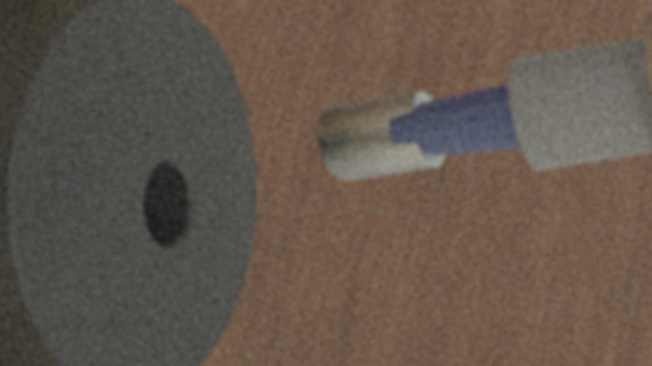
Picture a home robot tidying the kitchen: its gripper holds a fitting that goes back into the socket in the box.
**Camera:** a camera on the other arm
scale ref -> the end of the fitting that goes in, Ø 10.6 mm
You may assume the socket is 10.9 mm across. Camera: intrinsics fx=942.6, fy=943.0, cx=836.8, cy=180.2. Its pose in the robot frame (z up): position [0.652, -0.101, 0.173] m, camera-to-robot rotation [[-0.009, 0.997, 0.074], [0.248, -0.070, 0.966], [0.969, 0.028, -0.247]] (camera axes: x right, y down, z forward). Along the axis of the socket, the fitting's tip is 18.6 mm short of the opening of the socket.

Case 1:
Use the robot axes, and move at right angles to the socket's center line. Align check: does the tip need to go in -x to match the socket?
No
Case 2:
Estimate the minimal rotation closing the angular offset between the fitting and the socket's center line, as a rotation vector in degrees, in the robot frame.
[-5, 9, -3]
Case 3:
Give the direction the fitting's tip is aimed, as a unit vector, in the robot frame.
[0.16, -0.28, -0.94]
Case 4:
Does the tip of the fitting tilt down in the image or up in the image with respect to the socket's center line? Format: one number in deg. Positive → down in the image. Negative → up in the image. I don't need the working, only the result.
9.1
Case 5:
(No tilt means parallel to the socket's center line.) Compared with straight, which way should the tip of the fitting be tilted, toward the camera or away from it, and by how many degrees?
Toward the camera, 5.4°
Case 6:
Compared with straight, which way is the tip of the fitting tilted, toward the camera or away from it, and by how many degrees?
Away from the camera, 5.4°
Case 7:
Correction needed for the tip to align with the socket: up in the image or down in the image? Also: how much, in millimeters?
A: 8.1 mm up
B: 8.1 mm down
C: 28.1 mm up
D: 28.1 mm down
B
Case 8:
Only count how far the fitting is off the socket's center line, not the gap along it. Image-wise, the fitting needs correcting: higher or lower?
Lower
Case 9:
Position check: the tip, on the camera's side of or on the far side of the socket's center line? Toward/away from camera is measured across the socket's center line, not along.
Far side
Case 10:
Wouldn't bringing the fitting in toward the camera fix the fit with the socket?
Yes
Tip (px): (337, 144)
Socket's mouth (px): (170, 204)
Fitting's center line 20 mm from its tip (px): (480, 121)
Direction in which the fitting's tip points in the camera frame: [-0.99, 0.16, -0.03]
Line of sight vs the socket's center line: 61.9°
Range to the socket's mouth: 15.1 cm
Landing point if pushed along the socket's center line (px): (192, 143)
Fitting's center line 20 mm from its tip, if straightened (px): (486, 144)
